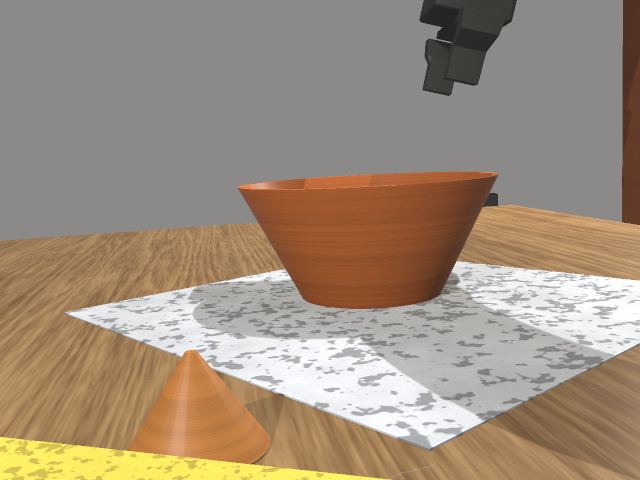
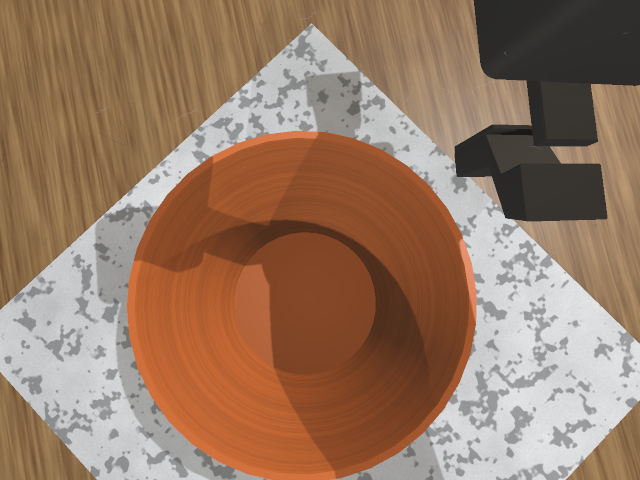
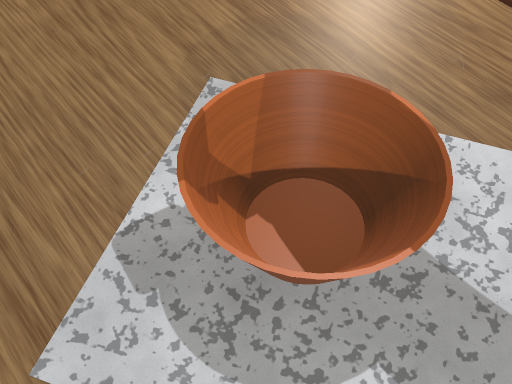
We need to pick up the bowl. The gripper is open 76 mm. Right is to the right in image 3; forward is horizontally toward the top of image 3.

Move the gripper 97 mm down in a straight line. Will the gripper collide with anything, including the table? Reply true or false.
true
